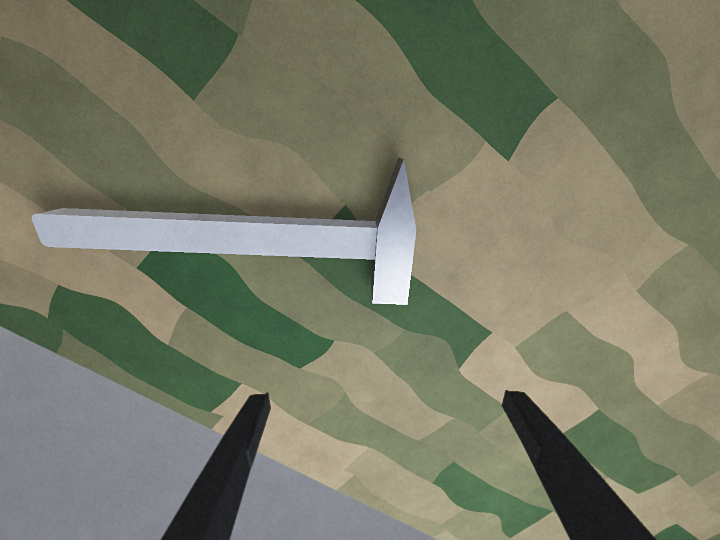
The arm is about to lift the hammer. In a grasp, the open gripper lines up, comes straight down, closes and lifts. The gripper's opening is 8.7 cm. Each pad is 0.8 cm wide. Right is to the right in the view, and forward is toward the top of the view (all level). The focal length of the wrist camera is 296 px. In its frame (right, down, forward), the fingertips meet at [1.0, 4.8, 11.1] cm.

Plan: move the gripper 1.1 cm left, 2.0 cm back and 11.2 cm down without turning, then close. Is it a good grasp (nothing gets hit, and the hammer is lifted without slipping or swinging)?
No
